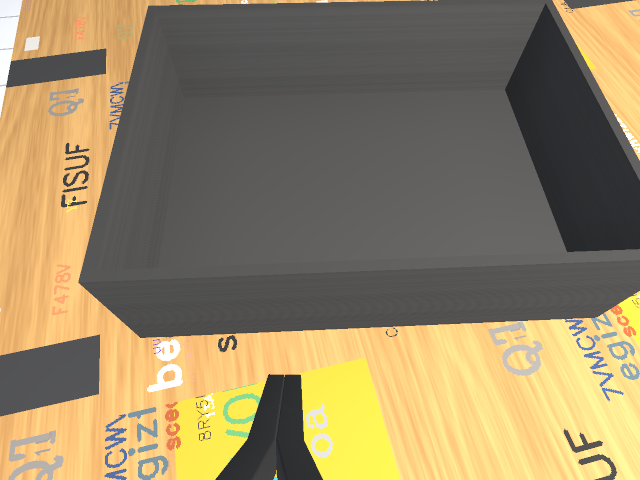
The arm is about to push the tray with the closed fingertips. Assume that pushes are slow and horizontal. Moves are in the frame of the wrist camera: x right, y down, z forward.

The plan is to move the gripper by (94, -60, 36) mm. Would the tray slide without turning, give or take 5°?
No
